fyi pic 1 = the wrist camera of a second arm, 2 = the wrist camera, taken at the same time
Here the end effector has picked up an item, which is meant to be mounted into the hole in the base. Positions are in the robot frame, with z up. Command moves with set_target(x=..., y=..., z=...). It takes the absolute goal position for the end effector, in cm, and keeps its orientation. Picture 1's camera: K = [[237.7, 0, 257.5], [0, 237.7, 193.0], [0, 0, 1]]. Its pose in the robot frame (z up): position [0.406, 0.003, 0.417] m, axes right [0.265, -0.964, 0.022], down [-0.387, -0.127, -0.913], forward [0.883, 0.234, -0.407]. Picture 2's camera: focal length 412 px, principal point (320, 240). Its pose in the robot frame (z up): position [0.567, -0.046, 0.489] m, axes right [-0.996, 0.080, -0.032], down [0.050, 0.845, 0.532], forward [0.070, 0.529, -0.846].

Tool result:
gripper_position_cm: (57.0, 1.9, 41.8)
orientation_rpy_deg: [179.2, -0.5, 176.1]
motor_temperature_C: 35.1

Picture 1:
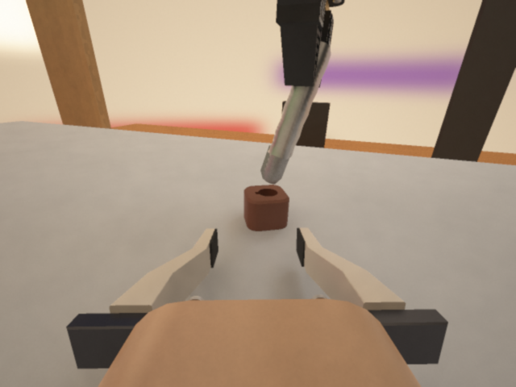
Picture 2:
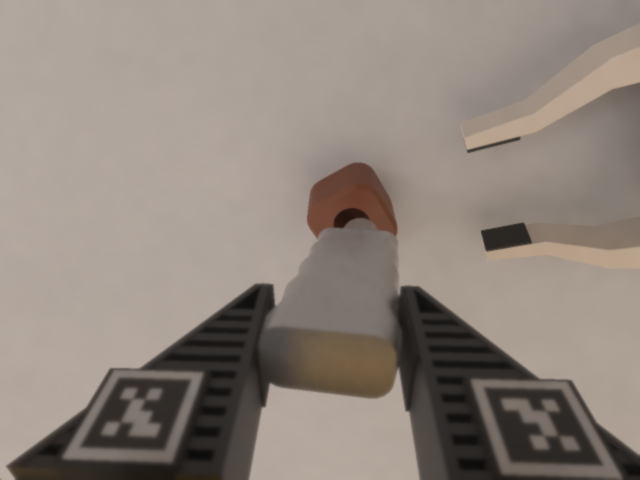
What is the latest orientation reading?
[179.2, -0.5, 176.1]

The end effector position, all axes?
(57.0, 1.9, 41.8)
